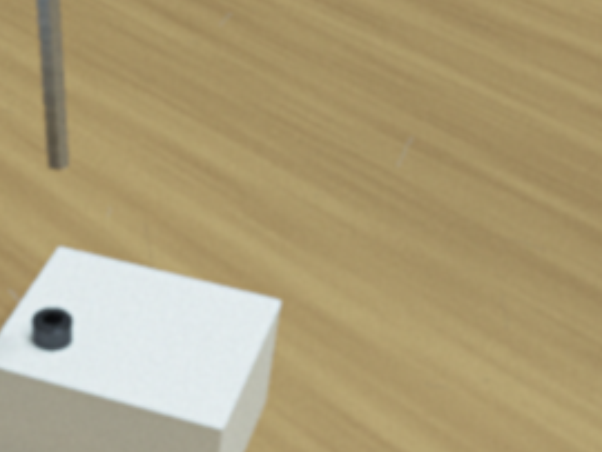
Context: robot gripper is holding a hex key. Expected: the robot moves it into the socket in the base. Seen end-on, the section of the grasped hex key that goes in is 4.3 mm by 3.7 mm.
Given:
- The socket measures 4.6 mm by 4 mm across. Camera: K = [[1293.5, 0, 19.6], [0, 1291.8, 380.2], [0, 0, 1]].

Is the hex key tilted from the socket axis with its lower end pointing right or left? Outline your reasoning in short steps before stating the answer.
Lower end at (58, 165)
20 mm back along its center line: (51, 60)
If it were straight, that would be at (58, 62)
The difference has a component of 7.0 px left
At about 6.02 px/mm, that's 7.0 / 6.02 = 1.2 mm
Its rear end leans asin(1.2 / 20) = 3° that way, so its lower end points right
Final answer: right
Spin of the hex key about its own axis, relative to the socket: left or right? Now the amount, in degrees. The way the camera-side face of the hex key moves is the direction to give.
Can't tell exactly from this view: probably between 24° left and 13° right. I'd look again from closer, or from another side.
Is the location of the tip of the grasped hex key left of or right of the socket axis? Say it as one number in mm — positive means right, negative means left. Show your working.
Lower end at (58, 165), socket at (52, 318)
Gap along the axis ≈ 35.1 mm
Pushed straight in, it lands at (57, 319)
Its miss has a component of 5.4 px right
Scale that way ≈ 5.14 px/mm
Offset = 5.4 / 5.14 = 1.1 mm
Final answer: 1.1
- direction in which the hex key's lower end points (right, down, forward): [0.07, 0.77, 0.64]
